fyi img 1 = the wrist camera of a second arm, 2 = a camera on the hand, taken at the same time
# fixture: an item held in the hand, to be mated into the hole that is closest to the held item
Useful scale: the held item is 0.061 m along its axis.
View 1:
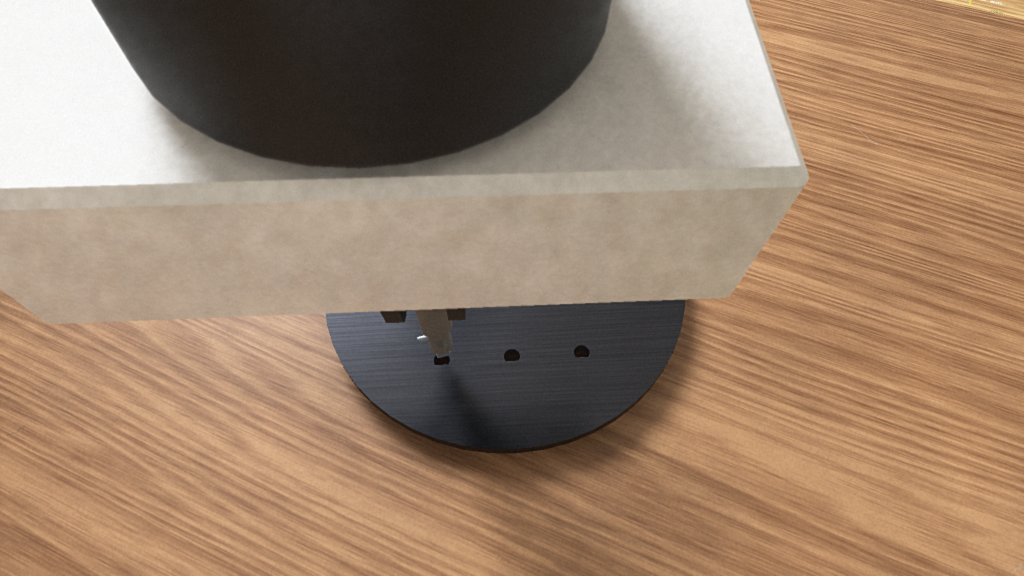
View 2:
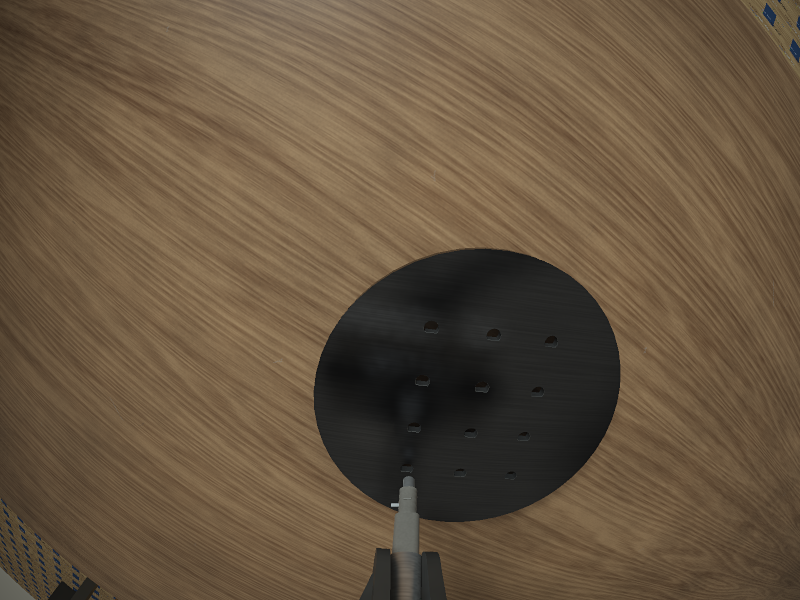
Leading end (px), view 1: (443, 353)
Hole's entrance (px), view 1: (441, 360)
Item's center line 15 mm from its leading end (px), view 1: (437, 330)
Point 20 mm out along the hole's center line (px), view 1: (434, 324)
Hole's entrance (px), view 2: (406, 468)
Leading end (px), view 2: (408, 479)
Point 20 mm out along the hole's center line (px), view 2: (405, 506)
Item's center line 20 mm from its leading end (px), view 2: (407, 522)
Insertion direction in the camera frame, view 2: [0.04, -0.25, 0.97]
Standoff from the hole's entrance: 5.4 mm
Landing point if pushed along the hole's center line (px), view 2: (408, 470)
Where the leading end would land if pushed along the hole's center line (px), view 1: (445, 362)
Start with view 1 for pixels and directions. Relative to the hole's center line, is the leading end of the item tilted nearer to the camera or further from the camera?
Further
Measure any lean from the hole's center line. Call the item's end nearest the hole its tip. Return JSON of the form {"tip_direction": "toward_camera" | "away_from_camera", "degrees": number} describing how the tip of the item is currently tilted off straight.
{"tip_direction": "away_from_camera", "degrees": 4.3}
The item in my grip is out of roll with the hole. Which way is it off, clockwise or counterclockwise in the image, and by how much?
Counterclockwise, by 11.0°.
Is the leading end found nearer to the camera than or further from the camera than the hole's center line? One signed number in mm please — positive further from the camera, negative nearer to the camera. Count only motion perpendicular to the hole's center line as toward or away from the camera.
-0.8
